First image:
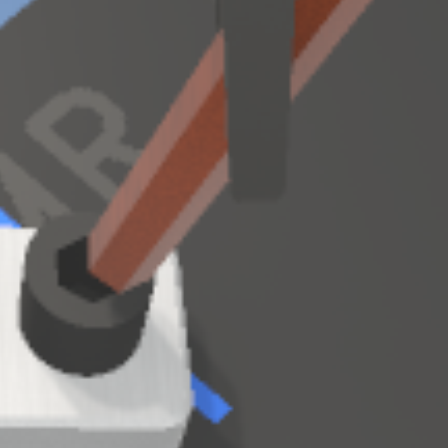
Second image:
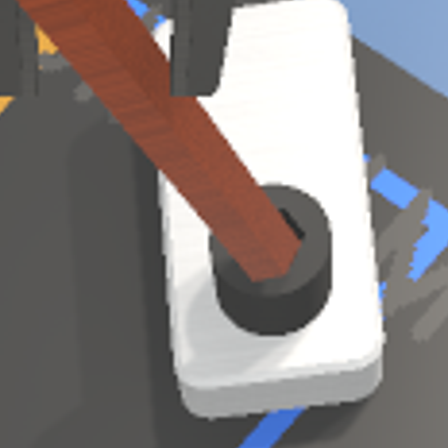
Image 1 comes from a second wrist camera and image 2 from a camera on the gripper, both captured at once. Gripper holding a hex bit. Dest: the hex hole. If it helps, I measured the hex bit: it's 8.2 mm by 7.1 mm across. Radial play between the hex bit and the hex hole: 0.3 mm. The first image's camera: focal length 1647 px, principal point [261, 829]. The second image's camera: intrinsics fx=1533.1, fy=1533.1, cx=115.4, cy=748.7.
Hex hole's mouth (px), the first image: [90, 269]
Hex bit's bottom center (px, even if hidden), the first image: [119, 258]
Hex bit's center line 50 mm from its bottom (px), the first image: [257, 64]
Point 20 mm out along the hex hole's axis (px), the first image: [111, 159]
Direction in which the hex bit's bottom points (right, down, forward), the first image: [-0.32, 0.01, 0.95]
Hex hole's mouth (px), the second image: [269, 239]
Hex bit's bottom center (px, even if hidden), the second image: [269, 251]
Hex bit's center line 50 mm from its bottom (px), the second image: [112, 49]
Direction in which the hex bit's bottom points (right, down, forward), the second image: [0.38, 0.07, 0.92]
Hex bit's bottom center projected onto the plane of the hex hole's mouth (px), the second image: [270, 261]
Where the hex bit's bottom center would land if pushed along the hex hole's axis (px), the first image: [116, 271]

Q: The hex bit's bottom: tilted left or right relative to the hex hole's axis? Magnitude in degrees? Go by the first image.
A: Left, 9 deg

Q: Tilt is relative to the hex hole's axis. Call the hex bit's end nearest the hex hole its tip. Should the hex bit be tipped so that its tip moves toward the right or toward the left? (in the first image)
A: Its tip should move toward the right.

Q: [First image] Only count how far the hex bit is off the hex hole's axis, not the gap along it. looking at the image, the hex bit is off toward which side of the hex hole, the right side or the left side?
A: the right side

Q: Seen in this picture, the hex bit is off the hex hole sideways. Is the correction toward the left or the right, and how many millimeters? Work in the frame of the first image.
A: Toward the left, 3 mm

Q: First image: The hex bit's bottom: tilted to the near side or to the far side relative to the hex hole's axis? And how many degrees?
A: Far side, 13 deg

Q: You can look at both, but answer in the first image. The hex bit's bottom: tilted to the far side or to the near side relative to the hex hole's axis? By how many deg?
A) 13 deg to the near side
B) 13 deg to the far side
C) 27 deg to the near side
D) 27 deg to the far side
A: B

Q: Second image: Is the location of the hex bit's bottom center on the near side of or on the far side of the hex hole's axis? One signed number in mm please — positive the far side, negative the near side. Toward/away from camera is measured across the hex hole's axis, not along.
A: -3

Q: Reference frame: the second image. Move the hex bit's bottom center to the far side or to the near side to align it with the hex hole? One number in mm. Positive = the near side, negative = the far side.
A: -3
